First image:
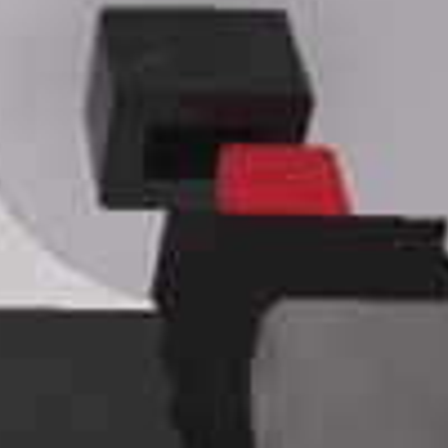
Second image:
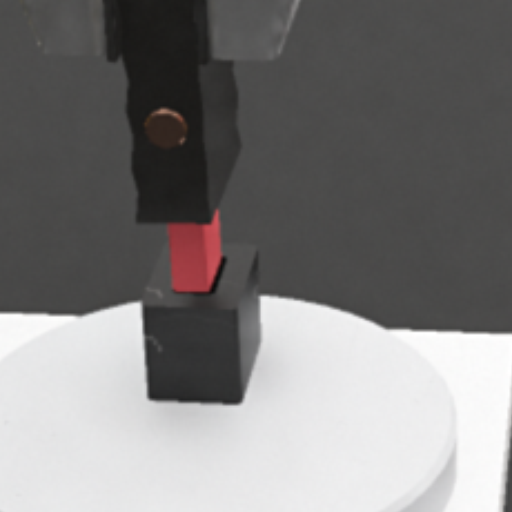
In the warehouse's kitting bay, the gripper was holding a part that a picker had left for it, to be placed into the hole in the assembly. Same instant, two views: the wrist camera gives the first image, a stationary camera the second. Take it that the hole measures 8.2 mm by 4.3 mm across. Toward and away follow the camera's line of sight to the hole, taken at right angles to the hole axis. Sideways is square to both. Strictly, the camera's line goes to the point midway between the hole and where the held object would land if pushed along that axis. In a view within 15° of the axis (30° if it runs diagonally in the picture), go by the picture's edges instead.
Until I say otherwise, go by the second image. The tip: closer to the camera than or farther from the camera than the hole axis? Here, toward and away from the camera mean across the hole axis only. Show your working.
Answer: The second image: tip at [197, 274], hole at [200, 274]
The first image: tip at [273, 166], hole at [203, 153]
Let g be the gap along the axis, d the offset away from the second image's camera, and s the offset to the right in the second image
s ≈ -0.3 mm
In the second image it looks 0.0 mm out along the axis: 0.88 g + 0.47 d = 0.0
In the first image it looks 4.2 mm across the axis (right is positive): -0.99 d + 0.15 s = 4.2
Solving: g = 2.3 mm, d = -4.3 mm
Final answer: closer
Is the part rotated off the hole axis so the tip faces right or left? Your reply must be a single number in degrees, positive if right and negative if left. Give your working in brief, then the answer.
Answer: Tip at [197, 274]
20 mm back along its center line: [182, 82]
If it were straight, that would be at [186, 84]
The difference has a component of 3.6 px left
At about 10.8 px/mm, that's 3.6 / 10.8 = 0.3 mm
Its rear end leans asin(0.3 / 20) = 1° that way, so its tip points right
Final answer: +1
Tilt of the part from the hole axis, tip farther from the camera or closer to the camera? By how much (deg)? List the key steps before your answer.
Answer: If it were straight, the part would be seen about 62° from end-on
It's seen about 63° from end-on
Its rear end leans 63 - 62 = 1° farther from the camera, so its tip points closer to the camera
Final answer: closer, 1 degree
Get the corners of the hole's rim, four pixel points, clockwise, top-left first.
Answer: [186, 254], [228, 255], [214, 295], [171, 293]
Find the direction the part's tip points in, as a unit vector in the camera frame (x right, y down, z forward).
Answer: [0.06, 0.91, 0.41]
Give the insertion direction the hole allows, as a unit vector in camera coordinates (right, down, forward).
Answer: [0.04, 0.90, 0.43]
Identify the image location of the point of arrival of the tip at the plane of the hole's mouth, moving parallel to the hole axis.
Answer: [198, 295]
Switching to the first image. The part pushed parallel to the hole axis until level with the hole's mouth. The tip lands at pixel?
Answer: [268, 146]
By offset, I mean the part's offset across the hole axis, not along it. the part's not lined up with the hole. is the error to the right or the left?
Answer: to the right
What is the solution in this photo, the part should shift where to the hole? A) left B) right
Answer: A
